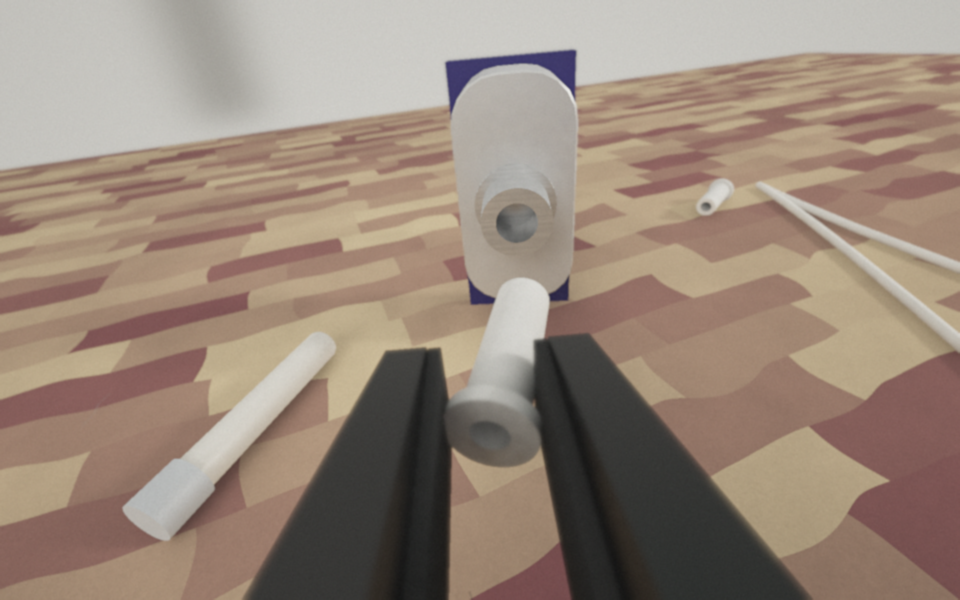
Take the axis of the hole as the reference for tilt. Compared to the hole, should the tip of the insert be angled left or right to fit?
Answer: Left.
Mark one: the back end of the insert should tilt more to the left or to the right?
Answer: right
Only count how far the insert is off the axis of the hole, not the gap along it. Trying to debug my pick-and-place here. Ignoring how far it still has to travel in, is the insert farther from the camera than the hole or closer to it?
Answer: Closer
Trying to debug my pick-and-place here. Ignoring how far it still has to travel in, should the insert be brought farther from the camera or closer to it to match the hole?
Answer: Farther
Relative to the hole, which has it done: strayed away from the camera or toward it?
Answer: toward
